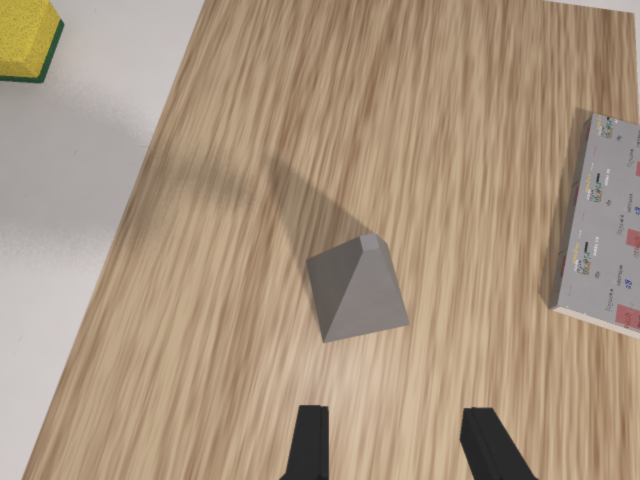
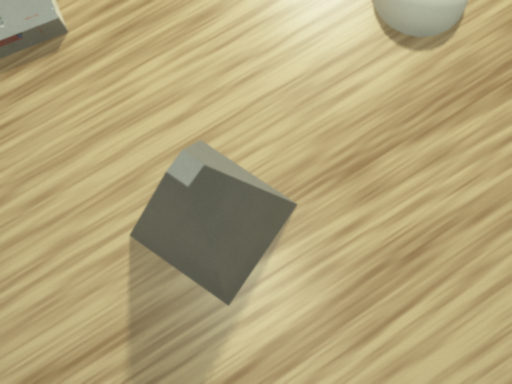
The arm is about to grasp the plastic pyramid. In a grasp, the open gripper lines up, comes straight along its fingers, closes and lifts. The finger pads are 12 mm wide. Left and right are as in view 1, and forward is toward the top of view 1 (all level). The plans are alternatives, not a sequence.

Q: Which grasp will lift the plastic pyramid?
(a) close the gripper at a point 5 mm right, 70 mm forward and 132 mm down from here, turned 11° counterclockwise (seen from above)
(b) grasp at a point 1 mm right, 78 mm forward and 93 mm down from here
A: (b)
